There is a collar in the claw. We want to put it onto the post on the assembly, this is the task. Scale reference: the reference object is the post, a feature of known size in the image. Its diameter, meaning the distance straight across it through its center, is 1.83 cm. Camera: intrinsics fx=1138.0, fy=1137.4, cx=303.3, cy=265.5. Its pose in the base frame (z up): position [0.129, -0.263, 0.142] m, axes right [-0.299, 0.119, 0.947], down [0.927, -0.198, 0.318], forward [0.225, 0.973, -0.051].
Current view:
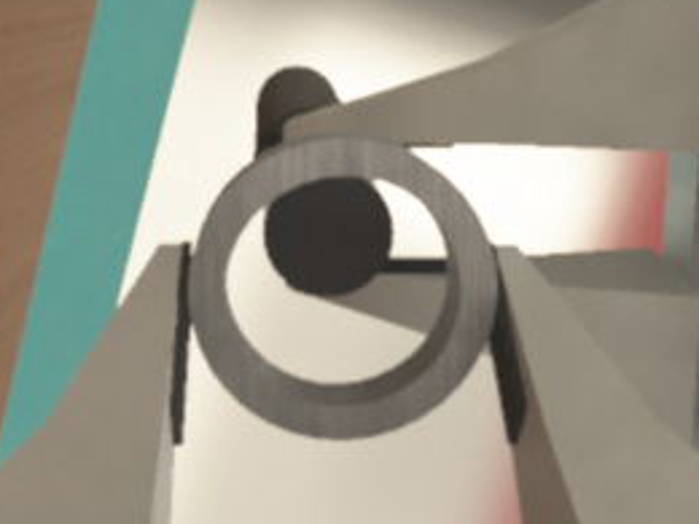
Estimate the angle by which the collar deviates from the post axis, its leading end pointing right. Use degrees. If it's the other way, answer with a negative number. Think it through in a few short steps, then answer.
Leading end at (337, 277)
10 mm back along its center line: (344, 295)
If it were straight, that would be at (342, 299)
The difference has a component of 1.5 px right
At about 8.81 px/mm, that's 1.5 / 8.81 = 0.2 mm
Its tail end leans asin(0.2 / 10) = 1° that way, so its leading end points left
=> -1
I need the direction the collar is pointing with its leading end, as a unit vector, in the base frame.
[0.05, 0.99, -0.16]
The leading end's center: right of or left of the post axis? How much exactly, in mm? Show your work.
Leading end at (337, 277), post at (328, 233)
Gap along the axis ≈ 19.5 mm
Pushed straight on, it lands at (328, 241)
Its miss has a component of 0.1 px right
Scale that way ≈ 7.22 px/mm
Offset = 0.1 / 7.22 = 0.0 mm
=> 0.0 mm
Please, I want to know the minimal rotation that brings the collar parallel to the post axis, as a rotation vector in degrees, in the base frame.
[0, 0, 3]
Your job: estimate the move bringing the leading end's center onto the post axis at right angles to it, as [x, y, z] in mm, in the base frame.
[-1.0, -0.1, -0.3]
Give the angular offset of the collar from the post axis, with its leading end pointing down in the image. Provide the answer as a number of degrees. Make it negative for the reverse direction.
+3
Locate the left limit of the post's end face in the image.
(262, 234)
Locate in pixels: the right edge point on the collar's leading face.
(481, 275)
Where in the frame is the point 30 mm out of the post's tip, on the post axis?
(343, 292)
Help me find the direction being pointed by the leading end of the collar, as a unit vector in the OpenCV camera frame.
[-0.05, -0.20, 0.98]
